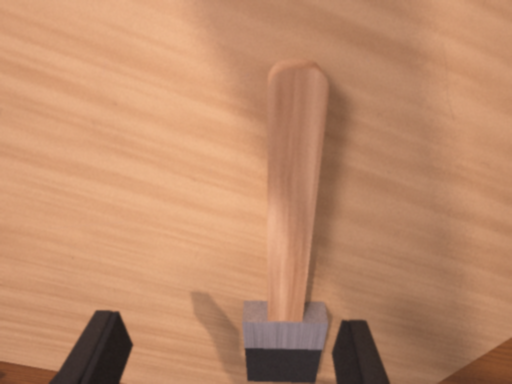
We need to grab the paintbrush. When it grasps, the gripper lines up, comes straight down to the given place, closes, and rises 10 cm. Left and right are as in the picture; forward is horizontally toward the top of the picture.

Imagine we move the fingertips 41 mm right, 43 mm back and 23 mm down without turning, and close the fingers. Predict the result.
The fingers miss it, and close on air.

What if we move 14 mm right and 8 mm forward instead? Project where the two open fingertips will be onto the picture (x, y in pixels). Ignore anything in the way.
(161, 318) and (380, 326)

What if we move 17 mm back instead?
(137, 351) and (329, 359)
